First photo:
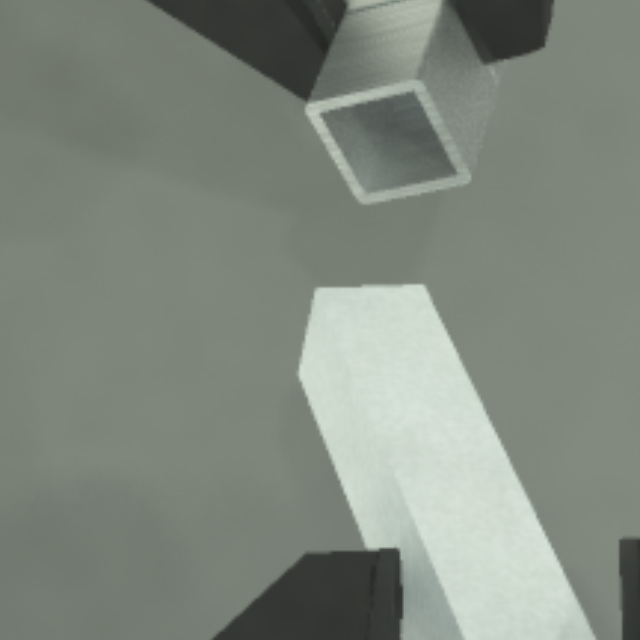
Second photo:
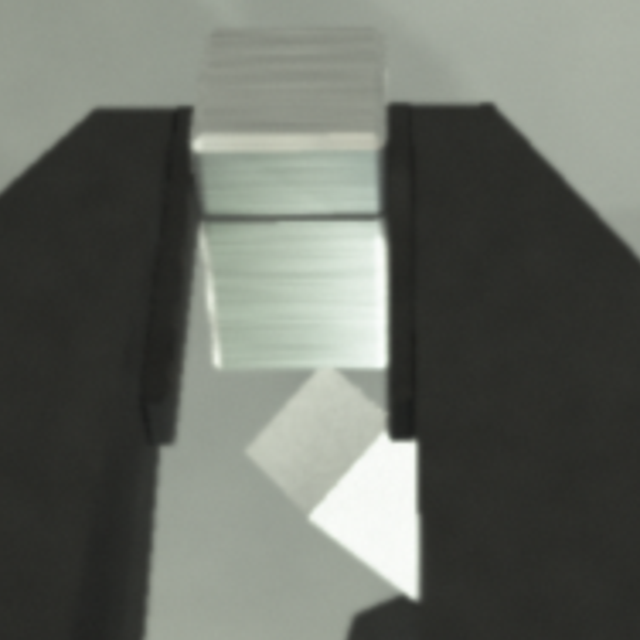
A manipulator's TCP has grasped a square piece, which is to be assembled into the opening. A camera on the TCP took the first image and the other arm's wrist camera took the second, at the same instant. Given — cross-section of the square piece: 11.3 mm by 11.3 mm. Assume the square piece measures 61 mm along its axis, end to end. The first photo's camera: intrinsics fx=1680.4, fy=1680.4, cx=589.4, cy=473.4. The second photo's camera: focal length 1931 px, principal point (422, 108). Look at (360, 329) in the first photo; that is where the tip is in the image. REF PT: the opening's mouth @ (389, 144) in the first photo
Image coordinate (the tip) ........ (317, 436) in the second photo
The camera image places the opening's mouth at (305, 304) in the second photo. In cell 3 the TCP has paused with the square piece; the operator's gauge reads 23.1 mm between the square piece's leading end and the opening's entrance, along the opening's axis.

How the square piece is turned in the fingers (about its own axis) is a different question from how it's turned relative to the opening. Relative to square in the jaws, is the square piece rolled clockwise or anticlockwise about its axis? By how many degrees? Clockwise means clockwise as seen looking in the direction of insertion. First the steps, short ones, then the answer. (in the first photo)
Across its tip, its midline runs from (306, 332) to (412, 327)
Square in the fingers, that would run from (306, 345) to (413, 313)
So it's rolled about 19° clockwise
=> 19 deg clockwise

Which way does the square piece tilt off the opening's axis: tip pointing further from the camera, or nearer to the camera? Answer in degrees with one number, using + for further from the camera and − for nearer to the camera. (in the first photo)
11

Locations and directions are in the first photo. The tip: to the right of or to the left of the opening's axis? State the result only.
right

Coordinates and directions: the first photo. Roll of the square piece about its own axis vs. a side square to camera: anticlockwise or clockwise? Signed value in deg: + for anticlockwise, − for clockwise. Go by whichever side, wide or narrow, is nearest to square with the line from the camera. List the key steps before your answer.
Across its tip, its midline runs from (306, 332) to (412, 327)
Square to the camera, that would run from (308, 351) to (411, 307)
So it's rolled about 28° clockwise
=> -28

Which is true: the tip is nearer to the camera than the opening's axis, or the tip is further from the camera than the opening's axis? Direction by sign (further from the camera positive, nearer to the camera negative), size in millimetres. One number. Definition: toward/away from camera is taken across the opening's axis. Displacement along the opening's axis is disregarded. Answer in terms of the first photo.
4.3

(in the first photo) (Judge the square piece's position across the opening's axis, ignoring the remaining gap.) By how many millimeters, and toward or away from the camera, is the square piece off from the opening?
4.3 mm away from the camera.

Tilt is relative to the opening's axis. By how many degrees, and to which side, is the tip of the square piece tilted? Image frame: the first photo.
28° to the left

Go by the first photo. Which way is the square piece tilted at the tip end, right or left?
Left
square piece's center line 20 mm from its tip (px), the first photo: (421, 468)
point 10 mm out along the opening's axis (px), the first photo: (368, 204)
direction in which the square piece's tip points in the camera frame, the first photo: [-0.37, -0.71, 0.60]
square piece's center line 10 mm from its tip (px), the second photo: (370, 481)
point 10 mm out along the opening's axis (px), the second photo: (311, 386)
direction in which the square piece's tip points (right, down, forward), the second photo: [-0.48, -0.55, -0.69]
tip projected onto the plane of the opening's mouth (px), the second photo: (305, 257)
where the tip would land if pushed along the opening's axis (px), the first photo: (408, 183)
